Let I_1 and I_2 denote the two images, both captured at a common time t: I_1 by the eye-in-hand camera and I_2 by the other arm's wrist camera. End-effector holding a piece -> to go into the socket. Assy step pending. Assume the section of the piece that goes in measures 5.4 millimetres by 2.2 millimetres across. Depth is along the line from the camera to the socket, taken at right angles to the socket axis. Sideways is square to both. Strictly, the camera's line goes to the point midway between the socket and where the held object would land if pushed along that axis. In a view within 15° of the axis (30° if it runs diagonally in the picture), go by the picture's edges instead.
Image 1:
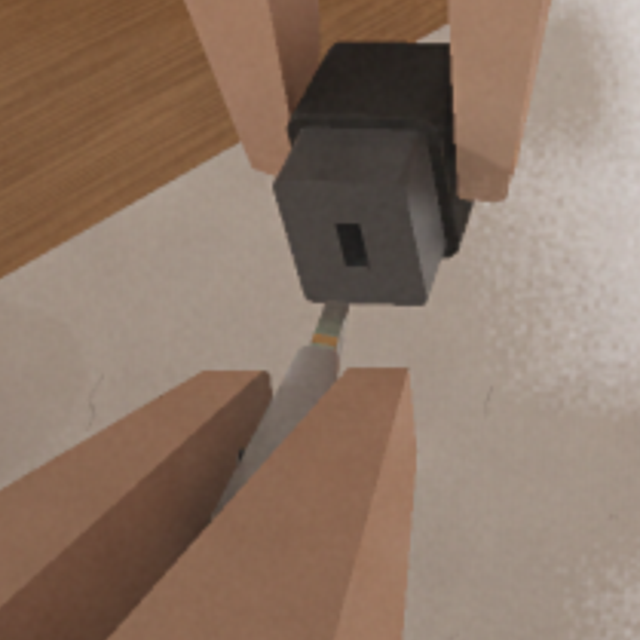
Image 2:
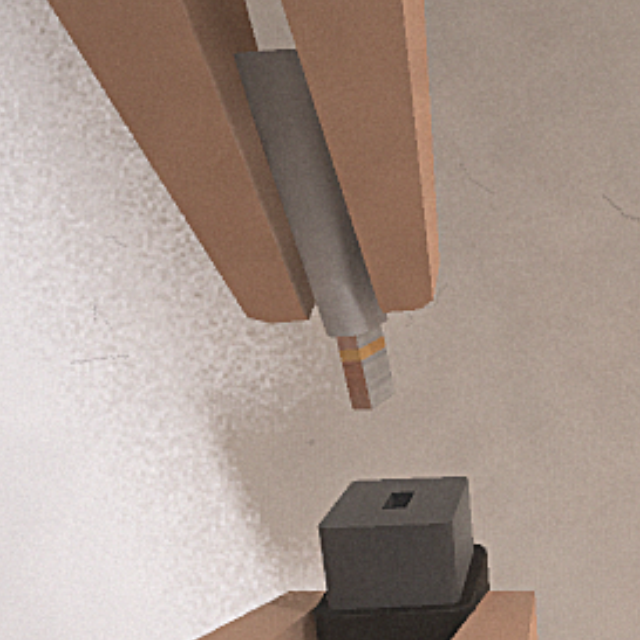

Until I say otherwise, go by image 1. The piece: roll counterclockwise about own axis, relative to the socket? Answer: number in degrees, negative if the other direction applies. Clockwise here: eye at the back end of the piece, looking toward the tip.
-16
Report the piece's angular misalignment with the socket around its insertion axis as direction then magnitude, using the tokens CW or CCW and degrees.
CW 16
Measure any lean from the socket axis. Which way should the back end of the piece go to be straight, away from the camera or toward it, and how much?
Away from the camera, 7 degrees.
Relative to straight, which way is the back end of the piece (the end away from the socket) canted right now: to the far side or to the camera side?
Camera side
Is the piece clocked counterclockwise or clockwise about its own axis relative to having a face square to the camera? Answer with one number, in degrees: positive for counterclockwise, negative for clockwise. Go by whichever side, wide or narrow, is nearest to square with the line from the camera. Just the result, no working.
8
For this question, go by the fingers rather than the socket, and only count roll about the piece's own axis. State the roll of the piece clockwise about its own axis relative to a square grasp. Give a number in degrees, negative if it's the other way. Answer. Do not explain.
16
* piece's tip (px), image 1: [335, 321]
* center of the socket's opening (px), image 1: [352, 245]
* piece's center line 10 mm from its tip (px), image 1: [310, 393]
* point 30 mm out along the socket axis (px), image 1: [253, 480]
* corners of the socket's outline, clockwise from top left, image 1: [334, 223], [359, 224], [370, 267], [345, 266]
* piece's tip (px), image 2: [374, 401]
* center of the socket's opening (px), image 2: [398, 500]
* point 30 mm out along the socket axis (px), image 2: [368, 214]
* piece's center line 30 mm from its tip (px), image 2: [307, 94]
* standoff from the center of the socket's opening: 11.0 mm
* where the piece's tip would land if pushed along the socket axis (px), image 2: [385, 500]
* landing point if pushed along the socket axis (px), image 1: [366, 246]
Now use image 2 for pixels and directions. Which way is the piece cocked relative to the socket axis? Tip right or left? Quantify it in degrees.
right, 6 deg
